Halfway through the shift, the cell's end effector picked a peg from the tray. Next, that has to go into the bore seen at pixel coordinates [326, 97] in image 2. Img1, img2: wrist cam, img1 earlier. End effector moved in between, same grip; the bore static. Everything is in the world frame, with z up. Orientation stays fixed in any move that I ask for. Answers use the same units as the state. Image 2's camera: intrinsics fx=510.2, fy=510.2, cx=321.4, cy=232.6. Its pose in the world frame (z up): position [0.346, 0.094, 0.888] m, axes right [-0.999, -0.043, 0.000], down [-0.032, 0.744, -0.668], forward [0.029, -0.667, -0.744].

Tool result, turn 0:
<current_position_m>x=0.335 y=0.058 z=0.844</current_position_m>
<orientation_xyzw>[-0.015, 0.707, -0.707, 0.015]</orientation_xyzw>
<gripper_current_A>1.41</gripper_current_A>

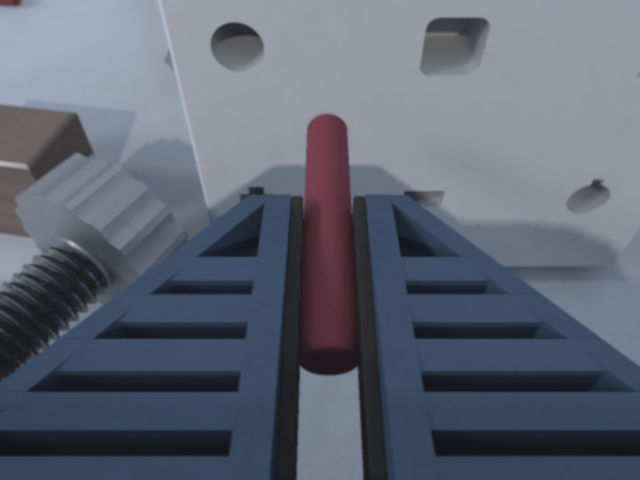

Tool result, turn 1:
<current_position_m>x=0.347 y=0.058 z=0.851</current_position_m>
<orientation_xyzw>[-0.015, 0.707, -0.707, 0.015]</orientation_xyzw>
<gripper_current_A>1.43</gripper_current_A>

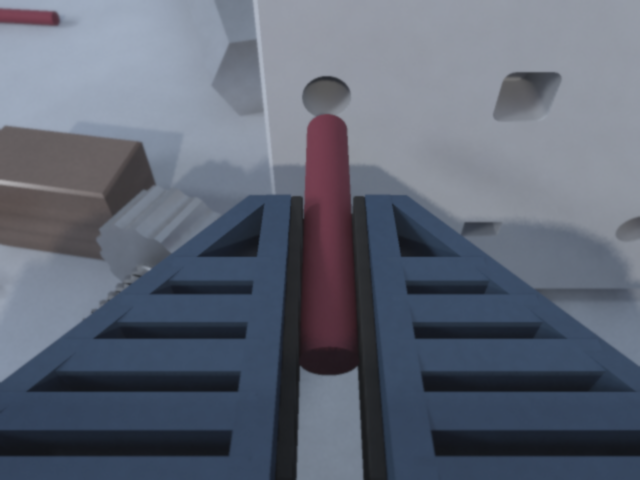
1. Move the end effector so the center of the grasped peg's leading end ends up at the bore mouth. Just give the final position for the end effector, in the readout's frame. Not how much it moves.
x=0.347 y=0.050 z=0.850
